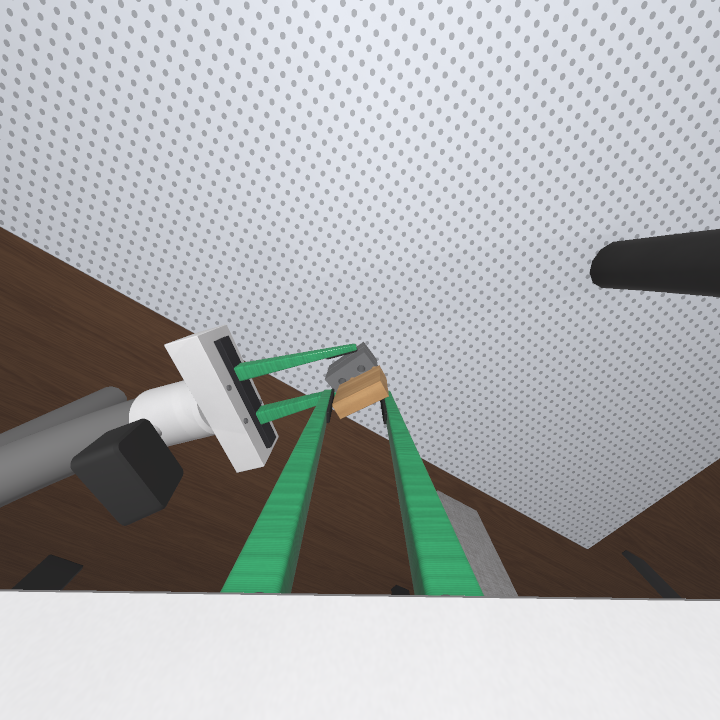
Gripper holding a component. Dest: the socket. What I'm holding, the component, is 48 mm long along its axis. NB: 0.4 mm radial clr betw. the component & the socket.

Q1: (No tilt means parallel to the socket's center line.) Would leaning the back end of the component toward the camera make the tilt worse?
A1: Yes
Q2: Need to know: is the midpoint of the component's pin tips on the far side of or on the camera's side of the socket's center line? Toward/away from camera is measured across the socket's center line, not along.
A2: camera's side
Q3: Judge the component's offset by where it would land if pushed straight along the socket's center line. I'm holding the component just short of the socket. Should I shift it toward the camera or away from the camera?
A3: I should shift it away from the camera.
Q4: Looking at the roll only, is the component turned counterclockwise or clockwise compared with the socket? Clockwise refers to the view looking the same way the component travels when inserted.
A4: clockwise
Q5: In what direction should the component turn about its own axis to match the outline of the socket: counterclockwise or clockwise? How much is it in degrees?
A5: counterclockwise, 7 deg
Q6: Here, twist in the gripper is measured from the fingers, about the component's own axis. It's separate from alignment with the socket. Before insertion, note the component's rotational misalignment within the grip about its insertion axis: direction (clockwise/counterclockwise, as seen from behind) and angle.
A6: Counterclockwise, 30°
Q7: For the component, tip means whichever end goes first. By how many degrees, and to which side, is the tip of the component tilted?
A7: 4° to the right
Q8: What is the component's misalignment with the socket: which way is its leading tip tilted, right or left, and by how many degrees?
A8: Right, 4 degrees
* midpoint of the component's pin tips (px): (363, 374)
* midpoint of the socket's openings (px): (351, 375)
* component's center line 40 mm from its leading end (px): (360, 395)
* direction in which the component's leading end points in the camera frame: [0.06, -0.26, 0.96]
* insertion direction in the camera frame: [0.00, -0.35, 0.94]
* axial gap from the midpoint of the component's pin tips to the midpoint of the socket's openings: 8 mm
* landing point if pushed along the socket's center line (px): (363, 370)
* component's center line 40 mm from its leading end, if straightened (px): (364, 400)
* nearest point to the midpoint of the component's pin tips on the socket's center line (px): (351, 380)
